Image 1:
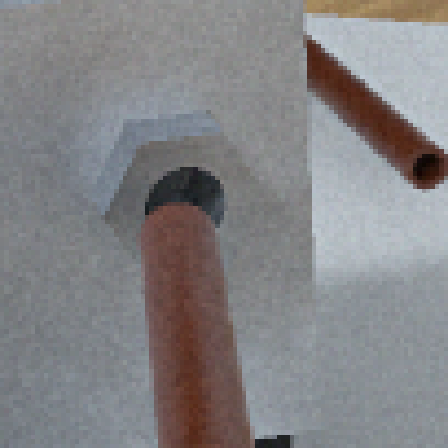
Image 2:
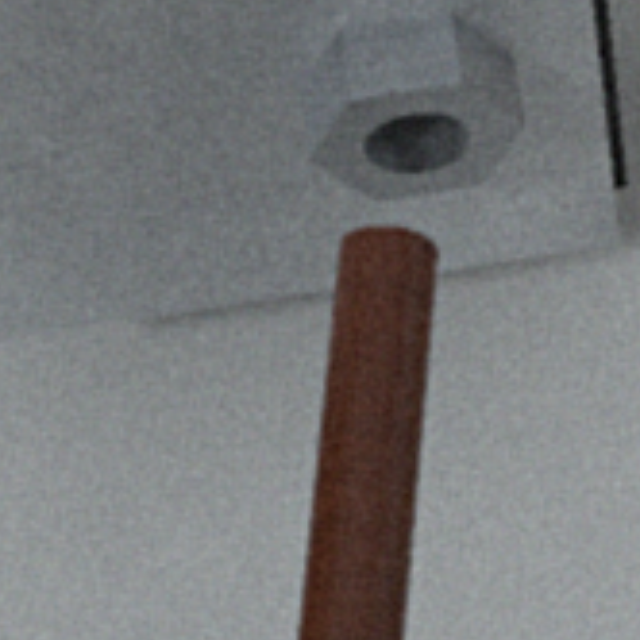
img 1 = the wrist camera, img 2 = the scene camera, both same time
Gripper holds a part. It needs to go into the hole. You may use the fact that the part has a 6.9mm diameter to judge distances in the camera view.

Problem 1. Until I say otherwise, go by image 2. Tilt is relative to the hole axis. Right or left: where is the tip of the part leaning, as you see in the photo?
right
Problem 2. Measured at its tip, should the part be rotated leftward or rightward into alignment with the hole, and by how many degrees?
Leftward, 11°
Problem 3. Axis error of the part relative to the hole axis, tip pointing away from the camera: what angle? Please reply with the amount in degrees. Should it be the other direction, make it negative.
-1
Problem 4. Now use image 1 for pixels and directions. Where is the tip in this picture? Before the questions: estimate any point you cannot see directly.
(177, 240)
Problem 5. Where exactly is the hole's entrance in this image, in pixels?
(185, 206)
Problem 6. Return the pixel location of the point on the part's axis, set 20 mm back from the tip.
(191, 337)
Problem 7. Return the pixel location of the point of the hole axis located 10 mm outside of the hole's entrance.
(214, 245)
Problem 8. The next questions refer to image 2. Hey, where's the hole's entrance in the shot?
(417, 143)
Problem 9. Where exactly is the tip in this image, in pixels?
(389, 250)
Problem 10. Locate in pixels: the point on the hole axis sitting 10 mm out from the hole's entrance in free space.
(434, 262)
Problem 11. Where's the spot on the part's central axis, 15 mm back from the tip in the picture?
(370, 444)
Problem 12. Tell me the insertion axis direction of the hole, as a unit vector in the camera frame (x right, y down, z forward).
[-0.19, -0.84, 0.50]
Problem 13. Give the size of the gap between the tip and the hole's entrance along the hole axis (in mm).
9
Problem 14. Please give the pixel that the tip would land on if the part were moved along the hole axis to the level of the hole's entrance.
(375, 146)
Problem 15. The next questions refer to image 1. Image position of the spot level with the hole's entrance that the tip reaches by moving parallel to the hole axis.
(154, 205)
